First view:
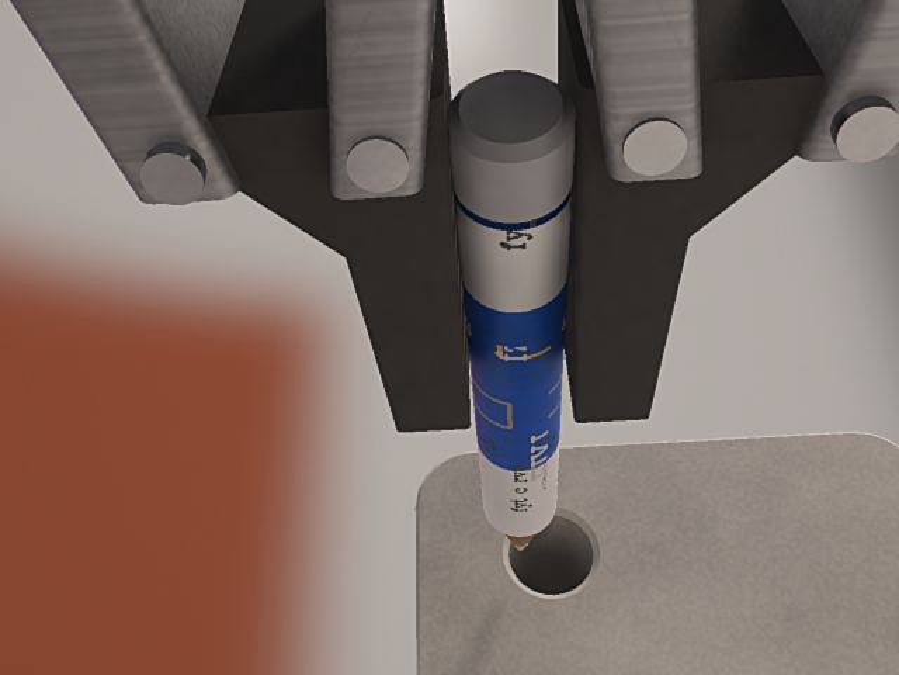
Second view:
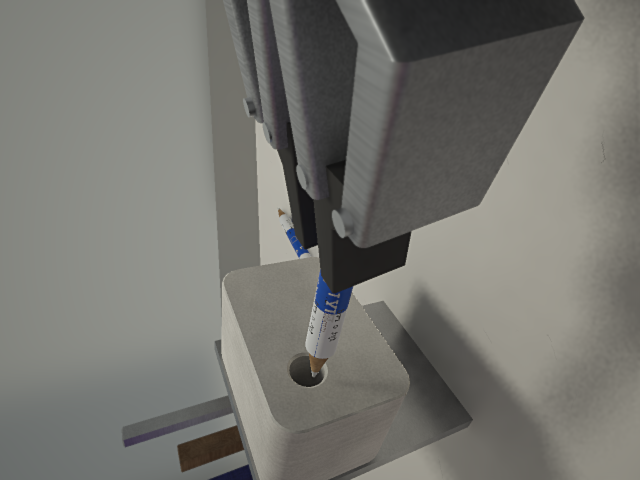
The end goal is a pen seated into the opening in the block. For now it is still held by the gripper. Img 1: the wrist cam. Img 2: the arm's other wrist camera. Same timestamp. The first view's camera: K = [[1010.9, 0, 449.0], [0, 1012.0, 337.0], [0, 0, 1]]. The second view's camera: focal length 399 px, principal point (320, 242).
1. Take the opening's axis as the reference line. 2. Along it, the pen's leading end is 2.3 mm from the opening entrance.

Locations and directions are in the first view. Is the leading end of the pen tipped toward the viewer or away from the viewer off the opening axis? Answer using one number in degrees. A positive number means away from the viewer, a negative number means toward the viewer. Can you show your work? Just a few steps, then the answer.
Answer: If it were straight, the pen would be seen about 22° from end-on
It's seen about 22° from end-on
Its tail end leans 22 - 22 = 0°
Answer: 0

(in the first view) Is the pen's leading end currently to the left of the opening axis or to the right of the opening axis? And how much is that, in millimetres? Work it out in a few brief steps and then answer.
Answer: Leading end at (520, 547), opening at (551, 551)
Gap along the axis ≈ 2.3 mm
Pushed straight in, it lands at (520, 553)
Its miss has a component of 30.3 px to the left
Scale that way ≈ 6.69 px/mm
Offset = 30.3 / 6.69 = 4.5 mm
Answer: Left, 4.5 mm
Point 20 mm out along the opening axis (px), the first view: (553, 495)
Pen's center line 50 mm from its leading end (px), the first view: (516, 370)
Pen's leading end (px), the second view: (313, 376)
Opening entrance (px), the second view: (307, 369)
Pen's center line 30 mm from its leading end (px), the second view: (328, 315)
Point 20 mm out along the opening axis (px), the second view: (315, 331)
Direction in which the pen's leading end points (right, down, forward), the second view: [-0.15, 0.79, 0.59]
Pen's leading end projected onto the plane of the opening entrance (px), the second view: (312, 380)
